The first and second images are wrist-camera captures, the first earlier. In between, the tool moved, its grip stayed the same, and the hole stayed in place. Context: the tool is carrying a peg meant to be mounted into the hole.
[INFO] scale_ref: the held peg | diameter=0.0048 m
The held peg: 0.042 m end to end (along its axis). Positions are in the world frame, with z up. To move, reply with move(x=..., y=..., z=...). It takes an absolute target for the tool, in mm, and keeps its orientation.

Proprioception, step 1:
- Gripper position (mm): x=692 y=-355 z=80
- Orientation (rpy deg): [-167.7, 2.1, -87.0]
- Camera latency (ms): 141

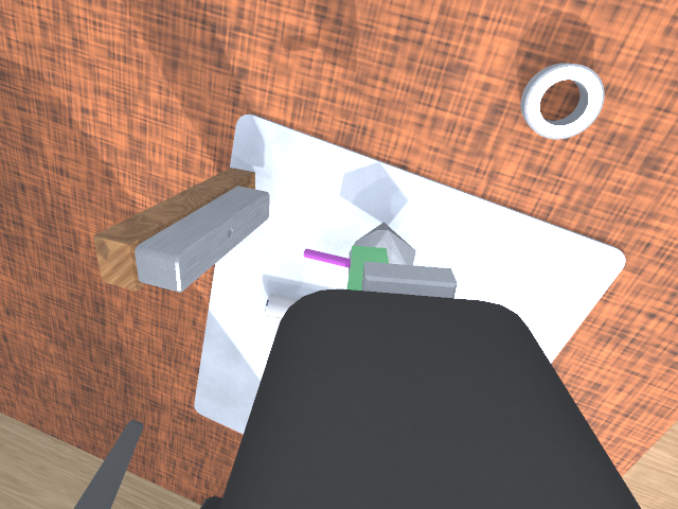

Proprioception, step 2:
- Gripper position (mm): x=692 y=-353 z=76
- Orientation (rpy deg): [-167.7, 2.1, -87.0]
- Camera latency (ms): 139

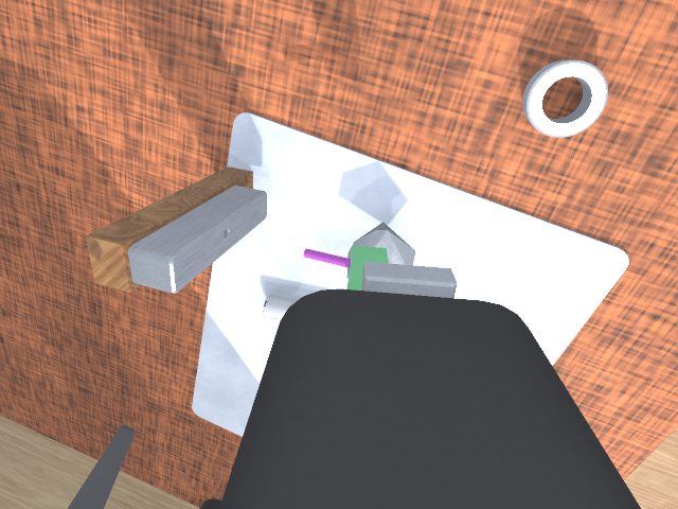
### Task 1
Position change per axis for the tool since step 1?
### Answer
x=0 y=2 z=-4
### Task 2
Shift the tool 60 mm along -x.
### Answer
move(x=632, y=-353, z=76)
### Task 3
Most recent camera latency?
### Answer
139 ms
